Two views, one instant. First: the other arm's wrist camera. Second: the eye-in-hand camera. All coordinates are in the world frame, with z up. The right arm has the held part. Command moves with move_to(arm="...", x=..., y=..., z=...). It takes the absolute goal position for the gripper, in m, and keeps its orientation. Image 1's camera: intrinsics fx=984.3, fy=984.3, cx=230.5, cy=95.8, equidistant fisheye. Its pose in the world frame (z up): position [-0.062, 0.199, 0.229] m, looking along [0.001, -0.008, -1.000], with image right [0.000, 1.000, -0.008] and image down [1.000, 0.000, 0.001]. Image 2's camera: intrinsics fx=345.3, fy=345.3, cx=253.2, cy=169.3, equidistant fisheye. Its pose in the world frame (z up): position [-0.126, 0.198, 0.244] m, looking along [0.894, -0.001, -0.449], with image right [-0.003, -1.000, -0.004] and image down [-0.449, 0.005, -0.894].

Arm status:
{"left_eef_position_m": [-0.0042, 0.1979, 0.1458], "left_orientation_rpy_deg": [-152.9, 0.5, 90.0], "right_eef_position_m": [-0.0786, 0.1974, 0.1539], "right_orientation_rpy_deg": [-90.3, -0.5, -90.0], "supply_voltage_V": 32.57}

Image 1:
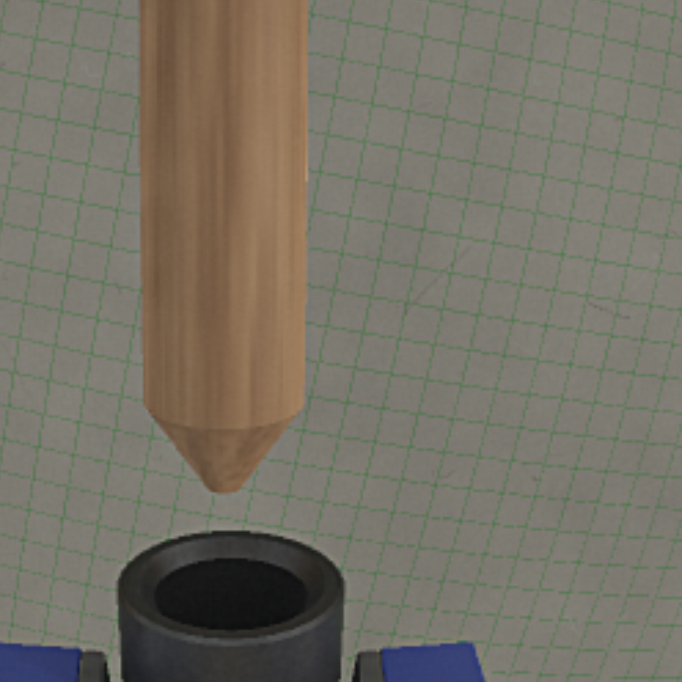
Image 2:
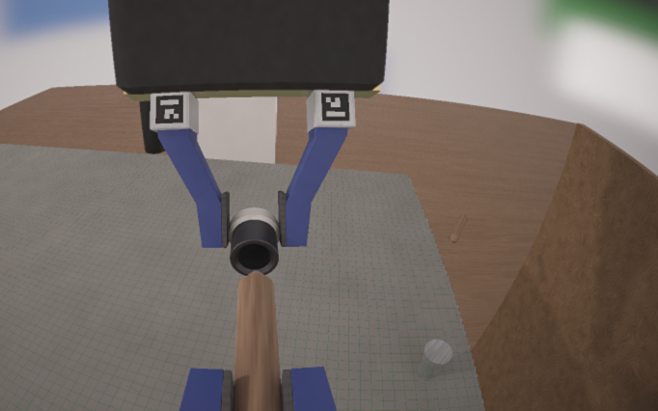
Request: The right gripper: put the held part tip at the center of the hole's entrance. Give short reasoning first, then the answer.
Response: Now at [-0.0786, 0.1974, 0.1539]
Move by [0.0101, 0.0006, -0.0019]
x: -0.0786 + 0.0101 = -0.0685
y: 0.1974 + 0.0006 = 0.1980
z: 0.1539 - 0.0019 = 0.1520
So: move_to(arm="right", x=-0.0685, y=0.1980, z=0.1520)
